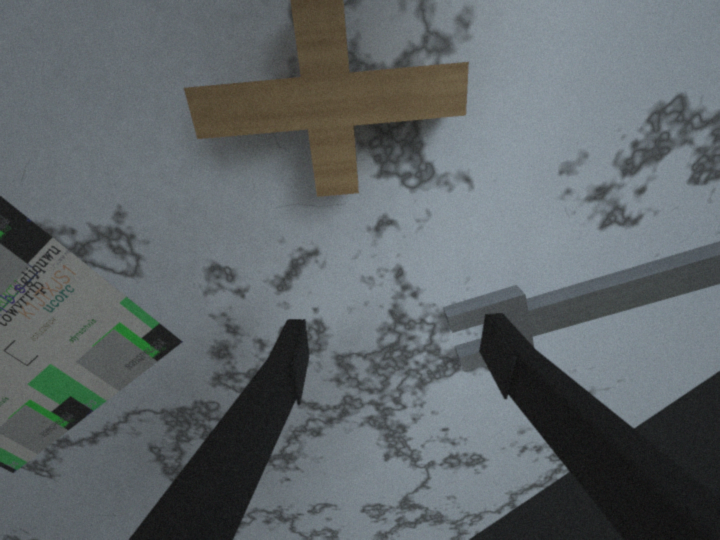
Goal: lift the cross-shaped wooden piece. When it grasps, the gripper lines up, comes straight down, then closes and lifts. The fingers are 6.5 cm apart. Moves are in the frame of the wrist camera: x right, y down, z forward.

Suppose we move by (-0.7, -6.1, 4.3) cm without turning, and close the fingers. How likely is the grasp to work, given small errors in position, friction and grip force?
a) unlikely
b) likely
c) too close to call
c
